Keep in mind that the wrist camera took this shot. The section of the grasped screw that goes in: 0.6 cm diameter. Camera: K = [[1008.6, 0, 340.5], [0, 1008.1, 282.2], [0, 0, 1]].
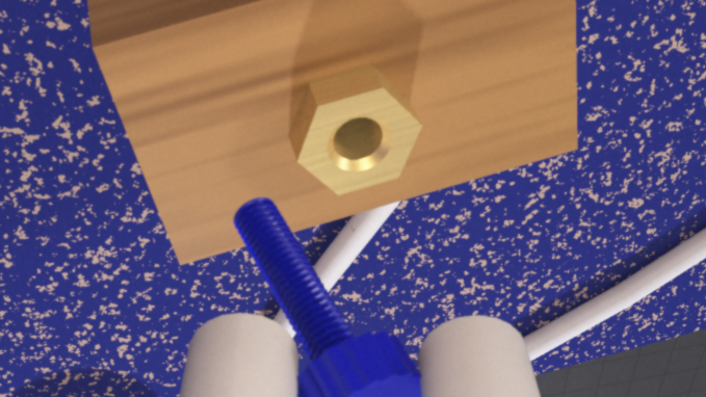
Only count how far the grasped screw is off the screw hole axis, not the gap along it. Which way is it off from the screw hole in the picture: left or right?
Left

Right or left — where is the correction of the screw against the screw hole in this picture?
Right

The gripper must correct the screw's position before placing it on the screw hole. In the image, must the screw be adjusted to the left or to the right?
To the right

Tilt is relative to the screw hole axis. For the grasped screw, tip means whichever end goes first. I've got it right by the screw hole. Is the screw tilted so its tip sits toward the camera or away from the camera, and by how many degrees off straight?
Tip toward the camera, 15°

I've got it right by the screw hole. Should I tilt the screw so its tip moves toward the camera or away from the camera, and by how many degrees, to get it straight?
Tip away from the camera, 15°

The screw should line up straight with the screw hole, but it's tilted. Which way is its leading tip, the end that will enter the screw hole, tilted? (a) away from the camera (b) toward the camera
b

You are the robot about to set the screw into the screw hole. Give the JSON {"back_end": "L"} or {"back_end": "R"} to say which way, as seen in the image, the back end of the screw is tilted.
{"back_end": "R"}

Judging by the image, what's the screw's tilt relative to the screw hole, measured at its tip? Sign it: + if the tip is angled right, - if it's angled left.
-11°
